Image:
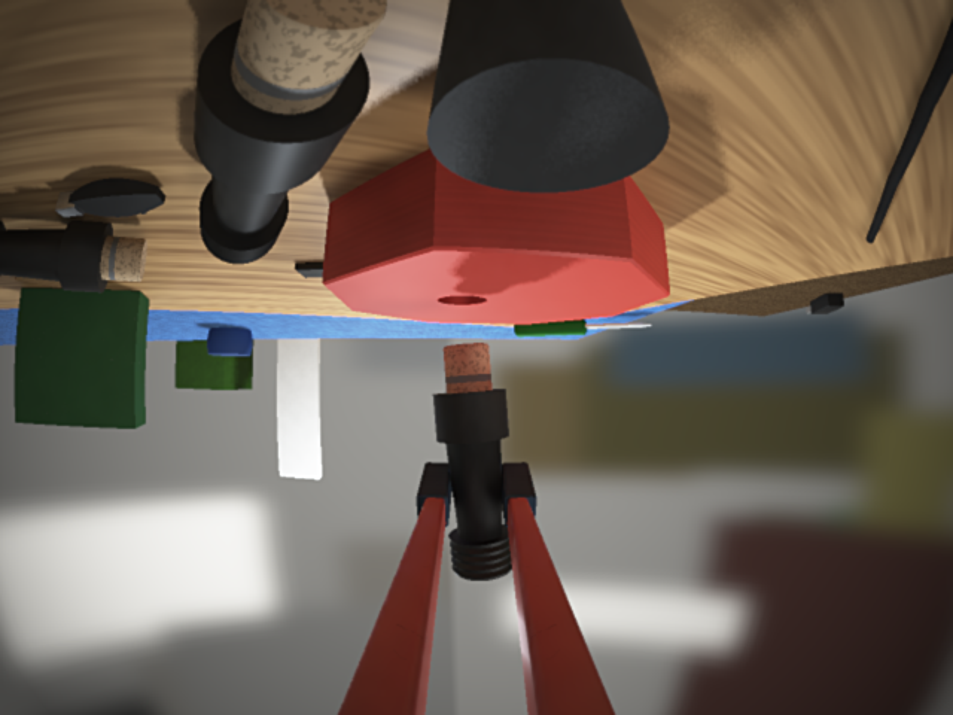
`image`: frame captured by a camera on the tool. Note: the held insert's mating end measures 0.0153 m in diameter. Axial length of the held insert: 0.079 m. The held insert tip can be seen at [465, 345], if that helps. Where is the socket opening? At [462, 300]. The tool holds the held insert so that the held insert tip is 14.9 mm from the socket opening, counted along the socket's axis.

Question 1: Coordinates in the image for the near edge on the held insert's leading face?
[465, 343]

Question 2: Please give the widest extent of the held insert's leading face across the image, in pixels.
43 px

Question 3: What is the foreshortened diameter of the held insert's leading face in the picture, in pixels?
4 px

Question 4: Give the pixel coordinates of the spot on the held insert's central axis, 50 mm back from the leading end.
[477, 492]

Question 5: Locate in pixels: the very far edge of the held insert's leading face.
[465, 347]

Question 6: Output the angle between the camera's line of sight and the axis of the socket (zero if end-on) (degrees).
79°

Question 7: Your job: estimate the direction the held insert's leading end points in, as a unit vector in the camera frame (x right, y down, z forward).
[-0.08, -1.00, 0.06]

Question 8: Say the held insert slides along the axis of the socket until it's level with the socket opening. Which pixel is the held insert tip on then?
[465, 301]

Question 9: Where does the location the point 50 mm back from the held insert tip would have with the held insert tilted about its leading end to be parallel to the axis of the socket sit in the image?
[466, 492]

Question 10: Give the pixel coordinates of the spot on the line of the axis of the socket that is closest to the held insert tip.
[462, 345]

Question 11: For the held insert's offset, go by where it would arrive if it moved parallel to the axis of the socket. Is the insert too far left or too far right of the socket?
right

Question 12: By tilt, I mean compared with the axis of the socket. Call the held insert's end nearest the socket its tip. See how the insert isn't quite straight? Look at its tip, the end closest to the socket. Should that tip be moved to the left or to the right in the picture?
Right

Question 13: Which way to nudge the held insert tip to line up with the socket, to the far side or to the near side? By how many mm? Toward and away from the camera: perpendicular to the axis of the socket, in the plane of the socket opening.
Unclear from this view: probably between 7.0 mm to the near side and 5.0 mm to the far side. I'd look again from closer, or from another side.
